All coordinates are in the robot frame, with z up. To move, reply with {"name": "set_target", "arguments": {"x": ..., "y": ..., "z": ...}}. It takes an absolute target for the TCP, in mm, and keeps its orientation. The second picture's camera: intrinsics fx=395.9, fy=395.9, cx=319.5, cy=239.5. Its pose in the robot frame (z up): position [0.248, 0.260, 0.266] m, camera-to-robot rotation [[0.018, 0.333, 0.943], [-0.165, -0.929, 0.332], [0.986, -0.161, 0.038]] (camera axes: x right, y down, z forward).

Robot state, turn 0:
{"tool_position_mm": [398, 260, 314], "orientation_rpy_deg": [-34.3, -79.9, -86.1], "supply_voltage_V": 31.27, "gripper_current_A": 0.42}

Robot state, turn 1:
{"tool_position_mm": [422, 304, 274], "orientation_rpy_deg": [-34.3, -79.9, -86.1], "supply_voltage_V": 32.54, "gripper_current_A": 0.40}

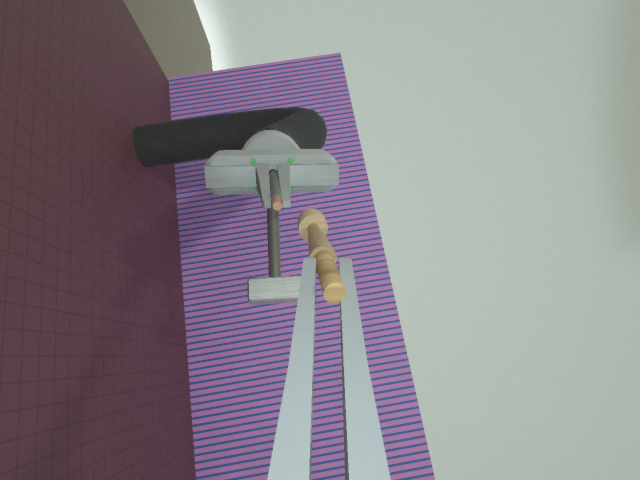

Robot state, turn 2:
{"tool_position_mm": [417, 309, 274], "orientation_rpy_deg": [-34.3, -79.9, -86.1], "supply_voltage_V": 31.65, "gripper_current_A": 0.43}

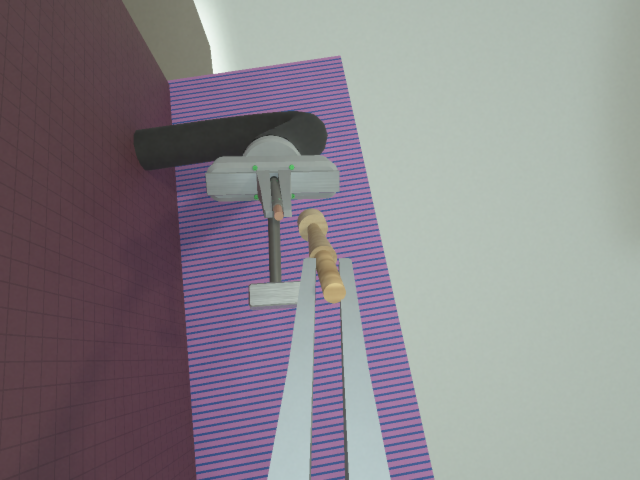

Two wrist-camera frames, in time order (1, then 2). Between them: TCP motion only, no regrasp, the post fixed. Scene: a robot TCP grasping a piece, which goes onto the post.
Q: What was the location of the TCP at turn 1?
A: [422, 304, 274]
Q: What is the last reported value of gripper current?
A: 0.43 A
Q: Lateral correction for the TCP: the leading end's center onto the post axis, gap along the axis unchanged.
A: {"name": "set_target", "arguments": {"x": 415, "y": 310, "z": 256}}
